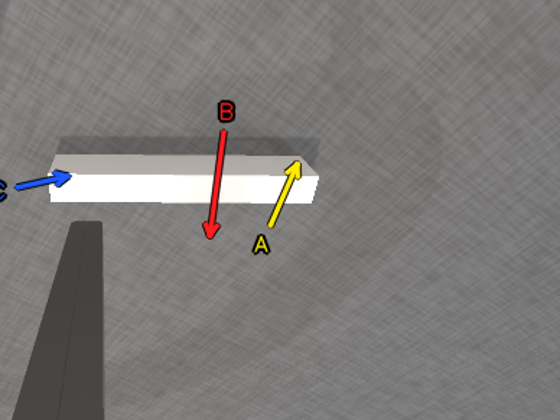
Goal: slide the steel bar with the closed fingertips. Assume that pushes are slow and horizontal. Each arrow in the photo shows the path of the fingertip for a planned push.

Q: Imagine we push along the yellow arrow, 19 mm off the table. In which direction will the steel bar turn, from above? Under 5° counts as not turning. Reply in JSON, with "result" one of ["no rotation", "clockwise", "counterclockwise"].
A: {"result": "counterclockwise"}
